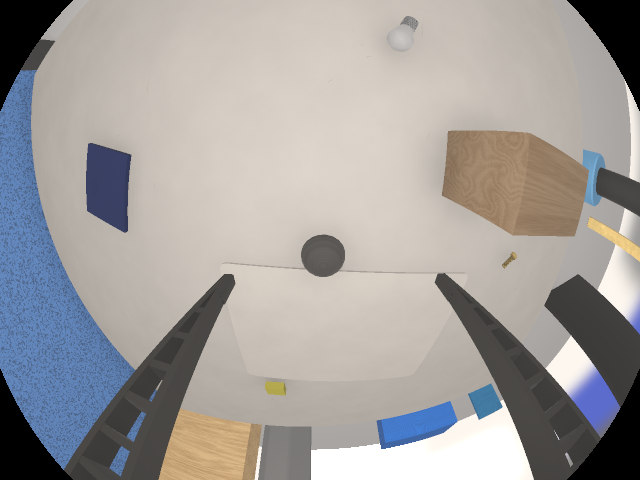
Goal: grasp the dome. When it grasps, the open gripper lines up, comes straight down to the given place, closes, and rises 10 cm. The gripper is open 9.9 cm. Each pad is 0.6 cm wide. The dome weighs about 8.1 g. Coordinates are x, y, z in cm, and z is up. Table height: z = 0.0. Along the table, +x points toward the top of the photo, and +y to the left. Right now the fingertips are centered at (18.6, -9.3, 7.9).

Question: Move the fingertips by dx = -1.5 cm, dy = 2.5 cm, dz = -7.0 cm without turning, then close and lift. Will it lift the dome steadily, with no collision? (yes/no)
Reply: no

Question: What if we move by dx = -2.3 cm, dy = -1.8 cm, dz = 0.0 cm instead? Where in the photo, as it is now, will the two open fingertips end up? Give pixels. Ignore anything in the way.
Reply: (276, 316) and (449, 308)

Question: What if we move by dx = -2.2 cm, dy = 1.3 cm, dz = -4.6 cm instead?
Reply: (245, 266) and (383, 267)

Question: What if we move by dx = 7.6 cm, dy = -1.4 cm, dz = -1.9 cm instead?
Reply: (260, 108) and (461, 126)

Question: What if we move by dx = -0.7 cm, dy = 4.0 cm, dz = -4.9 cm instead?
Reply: (209, 246) and (346, 247)

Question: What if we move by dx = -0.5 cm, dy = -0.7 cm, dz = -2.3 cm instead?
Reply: (261, 264) and (427, 263)

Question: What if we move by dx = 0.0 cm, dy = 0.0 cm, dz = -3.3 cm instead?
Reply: (252, 248) and (412, 249)

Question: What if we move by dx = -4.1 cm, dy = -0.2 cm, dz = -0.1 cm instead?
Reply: (254, 334) and (417, 331)

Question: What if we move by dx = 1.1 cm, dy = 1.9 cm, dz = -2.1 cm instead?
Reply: (213, 238) and (393, 239)
